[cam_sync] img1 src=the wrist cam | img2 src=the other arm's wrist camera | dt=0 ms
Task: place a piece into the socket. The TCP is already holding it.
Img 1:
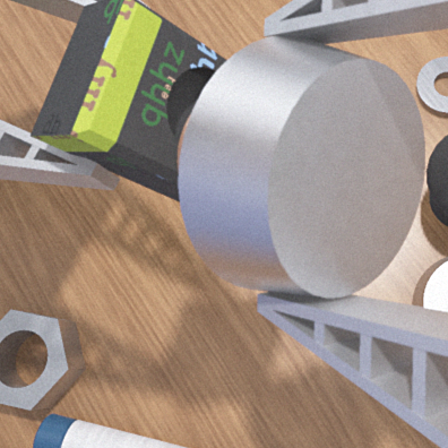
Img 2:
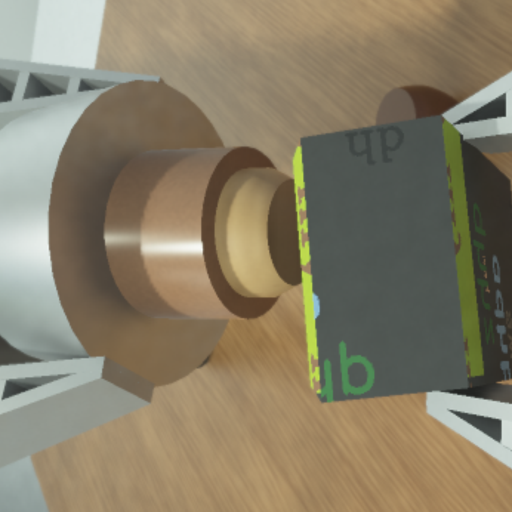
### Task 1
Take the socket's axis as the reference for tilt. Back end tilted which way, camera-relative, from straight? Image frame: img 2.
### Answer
Away from the camera.

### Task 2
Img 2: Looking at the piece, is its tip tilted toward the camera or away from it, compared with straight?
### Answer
toward

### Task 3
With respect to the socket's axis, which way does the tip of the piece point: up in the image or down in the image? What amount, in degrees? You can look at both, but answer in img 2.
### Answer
7° down

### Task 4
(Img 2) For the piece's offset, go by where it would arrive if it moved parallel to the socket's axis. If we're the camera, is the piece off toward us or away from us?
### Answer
toward us

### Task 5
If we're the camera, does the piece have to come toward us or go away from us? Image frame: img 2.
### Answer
away from us
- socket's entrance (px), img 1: (203, 110)
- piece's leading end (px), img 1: (209, 148)
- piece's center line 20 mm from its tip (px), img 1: (277, 163)
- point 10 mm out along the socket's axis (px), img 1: (233, 109)
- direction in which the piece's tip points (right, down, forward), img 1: [-0.72, -0.14, 0.68]
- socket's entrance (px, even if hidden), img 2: (370, 293)
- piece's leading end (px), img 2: (294, 232)
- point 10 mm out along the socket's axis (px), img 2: (306, 301)
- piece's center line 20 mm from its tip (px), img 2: (174, 234)
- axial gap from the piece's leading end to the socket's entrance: 10 mm
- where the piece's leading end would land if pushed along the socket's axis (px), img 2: (358, 223)
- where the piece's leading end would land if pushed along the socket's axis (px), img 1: (180, 148)

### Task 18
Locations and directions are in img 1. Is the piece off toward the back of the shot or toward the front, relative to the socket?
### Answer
Toward the front

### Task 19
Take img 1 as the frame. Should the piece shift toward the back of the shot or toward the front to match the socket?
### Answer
Toward the back
